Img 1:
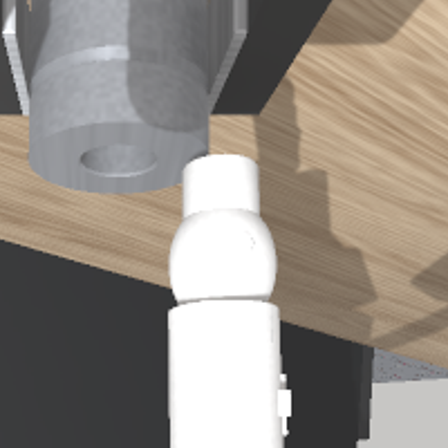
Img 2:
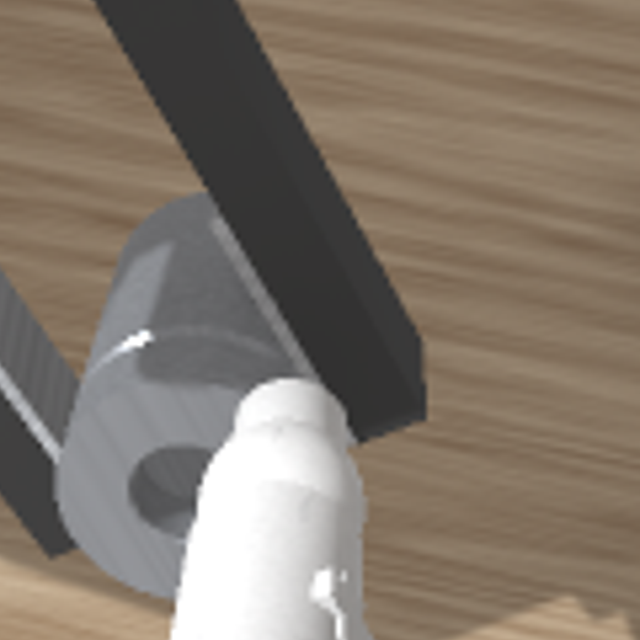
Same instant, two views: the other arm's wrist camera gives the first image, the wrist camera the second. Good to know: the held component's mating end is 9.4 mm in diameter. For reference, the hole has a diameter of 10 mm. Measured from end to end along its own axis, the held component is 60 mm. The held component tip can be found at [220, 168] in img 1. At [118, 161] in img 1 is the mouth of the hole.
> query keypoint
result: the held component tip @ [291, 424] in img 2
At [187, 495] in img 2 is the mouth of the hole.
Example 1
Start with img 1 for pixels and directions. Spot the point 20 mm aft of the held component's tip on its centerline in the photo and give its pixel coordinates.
[223, 326]
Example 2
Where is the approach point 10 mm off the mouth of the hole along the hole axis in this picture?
[119, 236]
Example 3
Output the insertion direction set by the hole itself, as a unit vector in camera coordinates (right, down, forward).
[0.00, -0.99, 0.13]
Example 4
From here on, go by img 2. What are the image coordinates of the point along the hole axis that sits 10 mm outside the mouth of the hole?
[174, 562]
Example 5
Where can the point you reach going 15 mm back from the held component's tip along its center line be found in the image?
[278, 528]
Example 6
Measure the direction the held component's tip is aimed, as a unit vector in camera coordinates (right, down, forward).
[0.12, -0.60, 0.79]
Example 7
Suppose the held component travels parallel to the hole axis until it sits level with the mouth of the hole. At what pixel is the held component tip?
[293, 408]
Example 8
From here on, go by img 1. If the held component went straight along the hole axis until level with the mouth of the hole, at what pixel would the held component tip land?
[219, 148]
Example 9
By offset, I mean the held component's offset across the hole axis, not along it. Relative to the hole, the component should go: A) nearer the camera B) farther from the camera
B
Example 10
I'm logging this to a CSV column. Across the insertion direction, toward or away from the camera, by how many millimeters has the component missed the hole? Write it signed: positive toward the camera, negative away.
3.0
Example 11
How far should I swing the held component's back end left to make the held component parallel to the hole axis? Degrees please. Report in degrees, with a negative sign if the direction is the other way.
0
